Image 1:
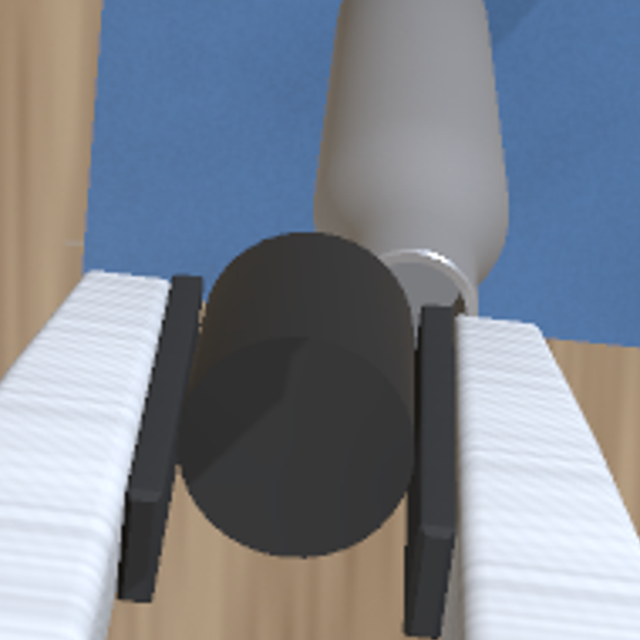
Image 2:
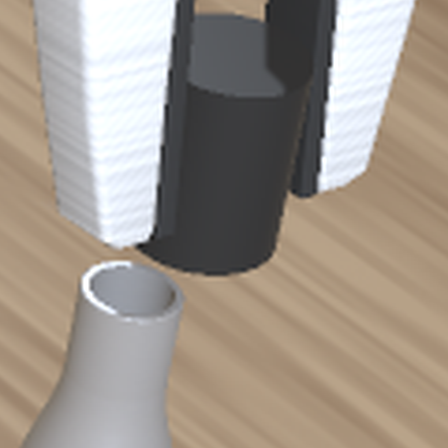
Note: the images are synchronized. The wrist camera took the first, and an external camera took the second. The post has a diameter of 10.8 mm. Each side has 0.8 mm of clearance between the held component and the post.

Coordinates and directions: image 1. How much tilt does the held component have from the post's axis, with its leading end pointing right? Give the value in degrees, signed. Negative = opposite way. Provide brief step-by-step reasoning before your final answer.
Leading end at [307, 330]
20 mm back along its center line: [296, 440]
If it were straight, that would be at [295, 440]
The difference has a component of 1.6 px right
At about 14.67 px/mm, that's 1.6 / 14.67 = 0.1 mm
Its tail end leans asin(0.1 / 20) = 0° that way
Final answer: 0
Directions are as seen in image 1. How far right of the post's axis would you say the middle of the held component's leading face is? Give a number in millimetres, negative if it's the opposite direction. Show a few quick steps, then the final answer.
Leading end at [307, 330], post at [410, 315]
Gap along the axis ≈ 4.7 mm
Pushed straight on, it lands at [310, 308]
Its miss has a component of 99.7 px left
Scale that way ≈ 12.81 px/mm
Offset = 99.7 / 12.81 = 7.8 mm
Final answer: -7.8
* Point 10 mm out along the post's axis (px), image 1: [409, 365]
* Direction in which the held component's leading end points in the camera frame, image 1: [0.05, -0.22, 0.97]
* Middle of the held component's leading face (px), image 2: [197, 233]
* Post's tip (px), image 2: [132, 290]
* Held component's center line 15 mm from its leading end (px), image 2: [222, 108]
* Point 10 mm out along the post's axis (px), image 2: [148, 207]
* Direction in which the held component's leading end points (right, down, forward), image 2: [-0.11, 0.82, 0.56]
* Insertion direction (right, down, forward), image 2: [-0.11, 0.82, 0.56]
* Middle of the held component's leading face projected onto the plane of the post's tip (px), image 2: [189, 271]
